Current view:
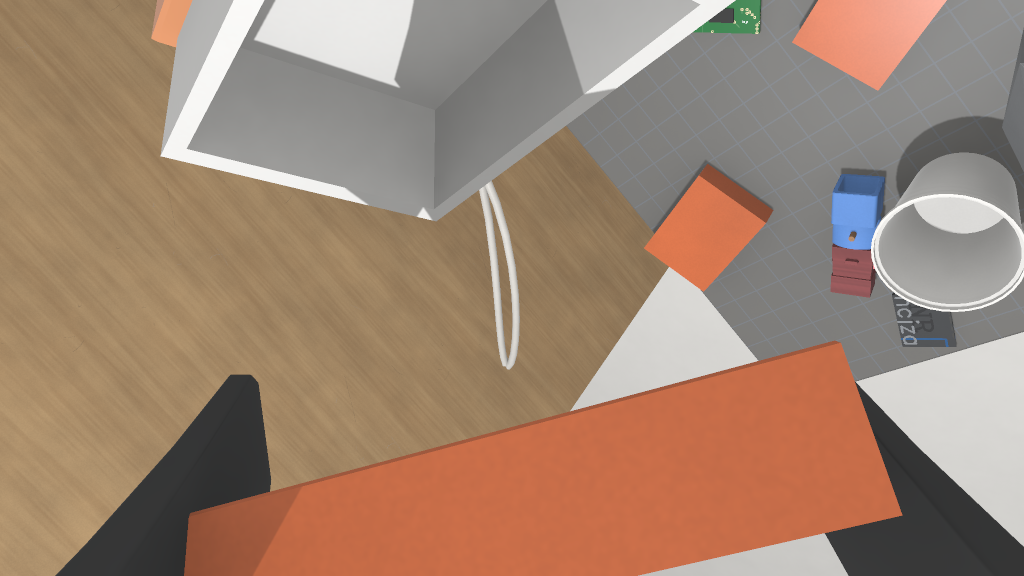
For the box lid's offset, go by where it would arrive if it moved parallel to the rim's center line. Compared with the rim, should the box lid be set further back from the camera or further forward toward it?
Further forward

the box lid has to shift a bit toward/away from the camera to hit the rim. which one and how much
toward, 17.5 mm

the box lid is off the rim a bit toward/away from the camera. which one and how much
away, 17.5 mm

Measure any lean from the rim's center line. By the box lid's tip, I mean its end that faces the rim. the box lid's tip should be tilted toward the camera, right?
no

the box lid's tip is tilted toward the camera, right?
yes

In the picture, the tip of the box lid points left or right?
left

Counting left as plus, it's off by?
-11.6 mm

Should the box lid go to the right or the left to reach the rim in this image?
The left
